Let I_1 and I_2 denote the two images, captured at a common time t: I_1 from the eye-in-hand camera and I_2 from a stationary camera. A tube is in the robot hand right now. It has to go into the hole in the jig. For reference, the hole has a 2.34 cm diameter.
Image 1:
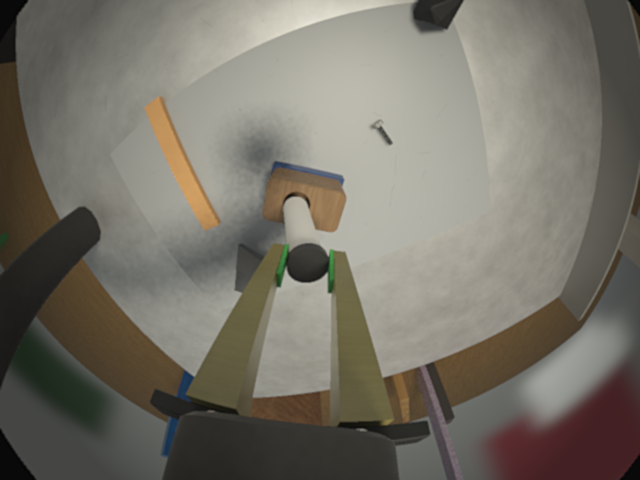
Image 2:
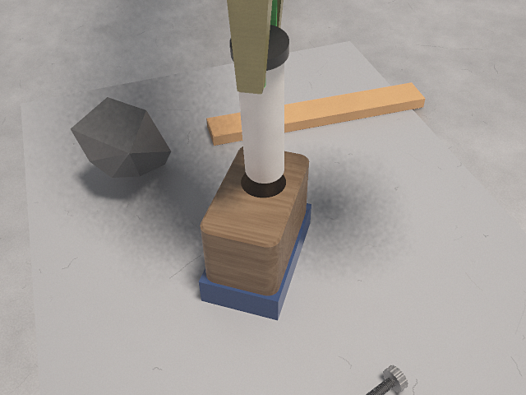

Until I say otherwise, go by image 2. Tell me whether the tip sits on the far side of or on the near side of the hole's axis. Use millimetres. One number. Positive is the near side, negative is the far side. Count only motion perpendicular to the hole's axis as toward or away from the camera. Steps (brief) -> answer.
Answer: Image 2: tip at [264, 169], hole at [263, 181]
Image 1: tip at [295, 207], hole at [296, 204]
Let g be the gap along the axis, d the offset away from image 2's camera, and s the offset to the right in image 2
s ≈ 0.7 mm
In image 2 it looks 6.2 mm out along the axis: 0.73 g + 0.68 d = 6.2
In image 1 it looks -0.7 mm across the axis (right is positive): -0.98 d - 0.2 s = -0.7
Solving: g = 8.0 mm, d = 0.6 mm
=> -0.6
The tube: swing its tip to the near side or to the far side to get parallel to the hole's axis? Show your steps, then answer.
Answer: If it were straight, the tube would be seen about 48° from end-on
It's seen about 41° from end-on
Its rear end leans 48 - 41 = 7° to the near side, so its tip points to the far side
=> Near side
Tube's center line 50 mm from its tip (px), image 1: [302, 239]
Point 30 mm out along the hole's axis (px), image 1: [294, 220]
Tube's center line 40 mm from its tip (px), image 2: [262, 111]
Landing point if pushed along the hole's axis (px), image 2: [264, 181]
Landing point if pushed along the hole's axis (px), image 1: [295, 203]
